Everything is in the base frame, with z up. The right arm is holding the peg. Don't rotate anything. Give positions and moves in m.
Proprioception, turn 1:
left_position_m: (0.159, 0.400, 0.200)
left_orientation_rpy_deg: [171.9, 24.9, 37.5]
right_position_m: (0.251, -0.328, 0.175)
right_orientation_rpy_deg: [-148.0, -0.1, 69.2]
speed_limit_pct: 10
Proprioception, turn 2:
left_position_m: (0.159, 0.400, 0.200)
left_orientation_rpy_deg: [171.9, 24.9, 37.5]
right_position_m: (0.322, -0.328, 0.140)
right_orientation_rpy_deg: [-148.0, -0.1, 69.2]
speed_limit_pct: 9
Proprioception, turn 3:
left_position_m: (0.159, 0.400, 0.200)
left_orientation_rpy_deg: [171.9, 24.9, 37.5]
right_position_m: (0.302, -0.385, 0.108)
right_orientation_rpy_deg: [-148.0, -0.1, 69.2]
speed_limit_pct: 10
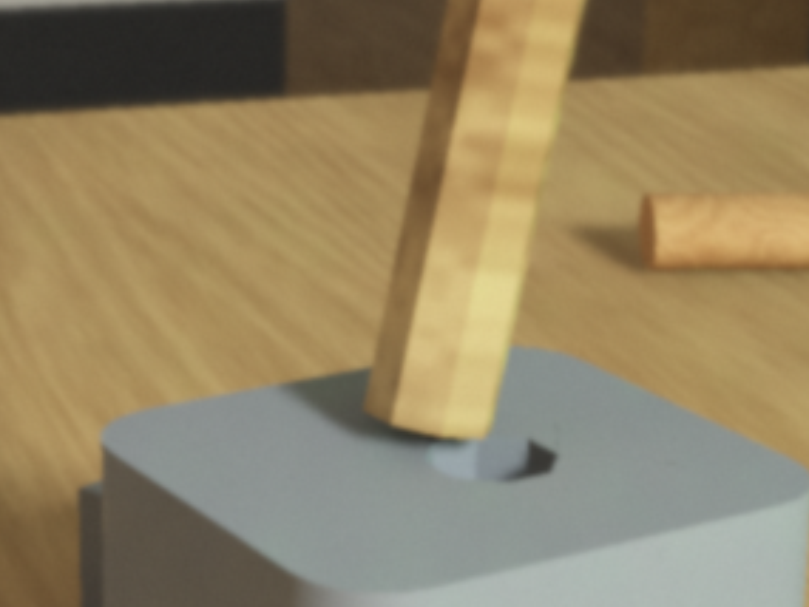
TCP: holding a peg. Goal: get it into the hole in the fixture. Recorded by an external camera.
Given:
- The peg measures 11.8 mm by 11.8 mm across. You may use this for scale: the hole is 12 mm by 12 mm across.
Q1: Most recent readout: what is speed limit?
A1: 10%

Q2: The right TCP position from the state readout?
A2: (0.302, -0.385, 0.108)

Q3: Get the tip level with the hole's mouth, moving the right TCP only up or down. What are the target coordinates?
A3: (0.302, -0.385, 0.106)

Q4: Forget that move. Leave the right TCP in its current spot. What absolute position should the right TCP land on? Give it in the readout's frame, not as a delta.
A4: (0.302, -0.385, 0.108)
